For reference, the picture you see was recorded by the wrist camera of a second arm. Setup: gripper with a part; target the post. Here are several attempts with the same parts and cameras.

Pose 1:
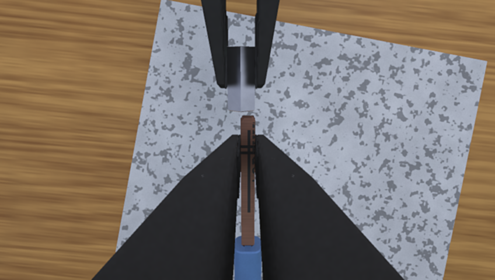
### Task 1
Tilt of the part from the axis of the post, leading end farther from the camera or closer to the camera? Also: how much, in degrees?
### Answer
Closer, 3.2°
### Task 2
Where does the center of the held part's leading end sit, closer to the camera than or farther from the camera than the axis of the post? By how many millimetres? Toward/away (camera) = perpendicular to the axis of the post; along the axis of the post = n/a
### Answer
Closer, 1.2 mm
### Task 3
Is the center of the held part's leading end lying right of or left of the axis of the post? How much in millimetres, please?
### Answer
Left, 2.7 mm
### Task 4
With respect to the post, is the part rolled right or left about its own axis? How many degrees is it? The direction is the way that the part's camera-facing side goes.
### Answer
Left, 31.4°
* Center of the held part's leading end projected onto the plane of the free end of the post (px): [241, 117]
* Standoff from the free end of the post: 3.6 mm

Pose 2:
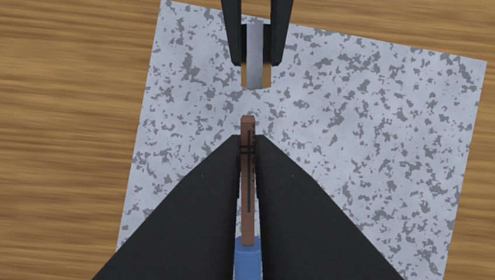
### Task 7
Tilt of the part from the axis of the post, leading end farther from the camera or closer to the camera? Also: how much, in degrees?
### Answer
Closer, 3.0°
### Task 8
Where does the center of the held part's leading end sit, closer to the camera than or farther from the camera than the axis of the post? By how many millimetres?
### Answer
Farther, 3.4 mm
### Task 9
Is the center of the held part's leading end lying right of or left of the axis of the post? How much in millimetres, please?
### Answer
Right, 3.3 mm
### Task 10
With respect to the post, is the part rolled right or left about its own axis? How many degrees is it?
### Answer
Left, 7.0°
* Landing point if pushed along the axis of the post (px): [255, 114]
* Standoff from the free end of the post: 12.0 mm

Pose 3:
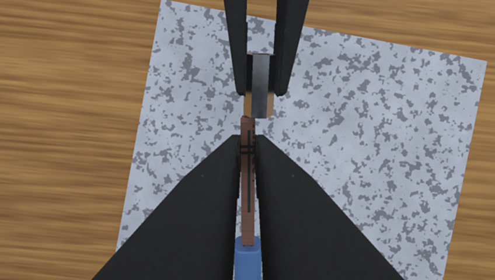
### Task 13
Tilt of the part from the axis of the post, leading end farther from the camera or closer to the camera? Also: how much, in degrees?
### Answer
Closer, 1.1°
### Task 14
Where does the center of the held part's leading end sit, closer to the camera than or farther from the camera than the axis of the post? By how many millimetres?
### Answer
Closer, 0.1 mm
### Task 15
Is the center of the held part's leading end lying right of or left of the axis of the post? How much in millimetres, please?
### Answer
Right, 4.4 mm
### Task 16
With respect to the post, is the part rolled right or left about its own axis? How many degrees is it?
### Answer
Right, 0.4°
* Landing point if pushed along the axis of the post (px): [258, 116]
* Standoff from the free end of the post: 0.6 mm
